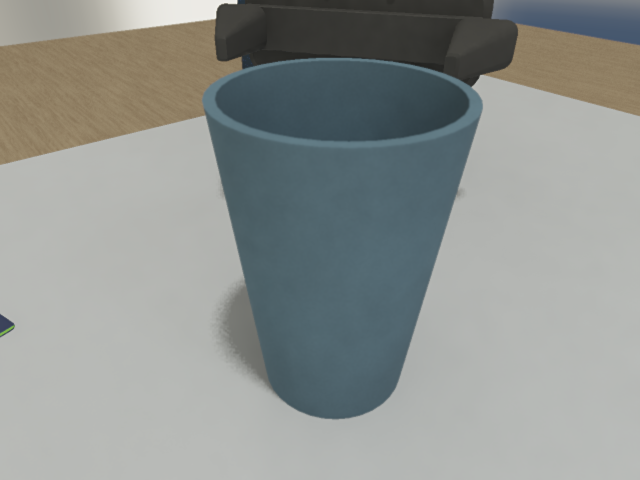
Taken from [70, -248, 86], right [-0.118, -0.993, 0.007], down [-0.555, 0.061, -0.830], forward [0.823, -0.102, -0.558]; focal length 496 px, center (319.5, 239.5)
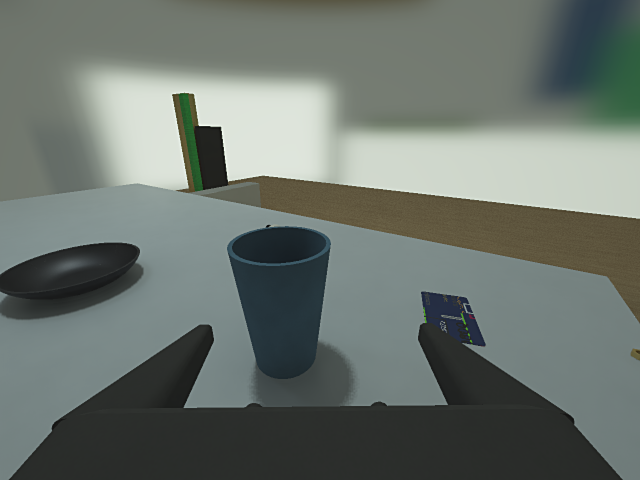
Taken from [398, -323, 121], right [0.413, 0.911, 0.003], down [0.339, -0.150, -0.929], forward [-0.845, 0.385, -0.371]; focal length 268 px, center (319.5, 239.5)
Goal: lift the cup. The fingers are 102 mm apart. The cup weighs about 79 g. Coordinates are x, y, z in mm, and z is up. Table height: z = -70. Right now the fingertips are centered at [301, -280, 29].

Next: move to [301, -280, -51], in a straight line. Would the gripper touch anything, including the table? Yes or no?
Yes
